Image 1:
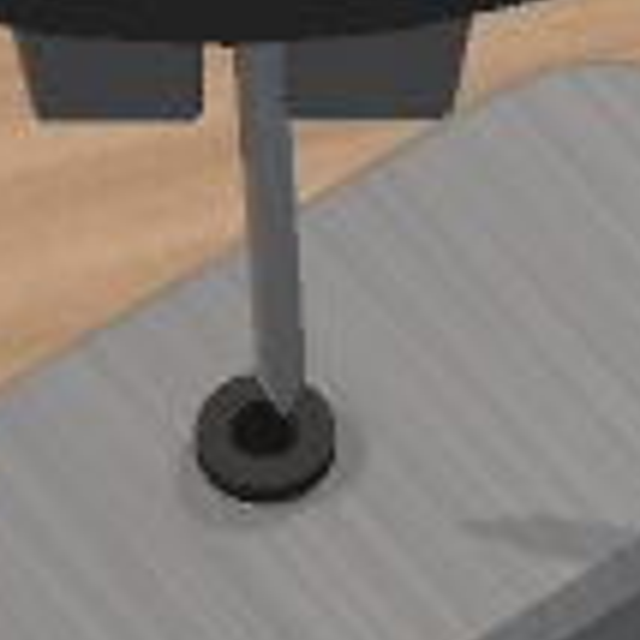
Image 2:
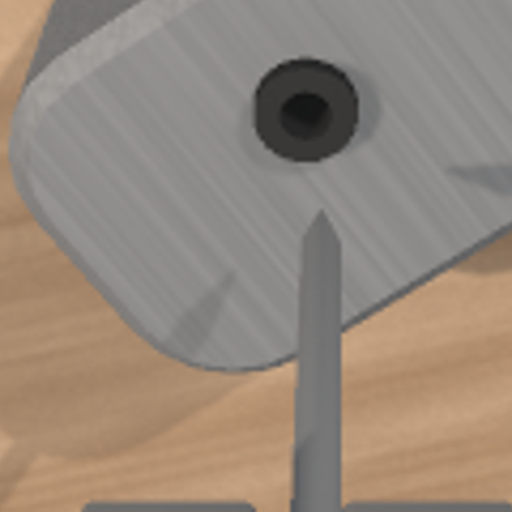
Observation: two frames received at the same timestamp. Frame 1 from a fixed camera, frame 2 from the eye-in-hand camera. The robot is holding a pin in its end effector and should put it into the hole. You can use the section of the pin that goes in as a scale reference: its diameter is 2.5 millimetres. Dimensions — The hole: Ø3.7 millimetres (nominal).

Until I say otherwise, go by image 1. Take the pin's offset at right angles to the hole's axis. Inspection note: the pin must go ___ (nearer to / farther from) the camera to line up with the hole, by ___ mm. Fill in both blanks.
Farther from, 3.5 mm

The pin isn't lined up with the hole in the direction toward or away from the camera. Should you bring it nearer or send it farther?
Farther

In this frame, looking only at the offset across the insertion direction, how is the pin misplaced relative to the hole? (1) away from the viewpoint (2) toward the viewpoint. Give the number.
2

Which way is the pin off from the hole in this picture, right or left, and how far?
Right, 1.0 mm

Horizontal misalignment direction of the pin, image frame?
right

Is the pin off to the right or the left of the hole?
It's off to the right.
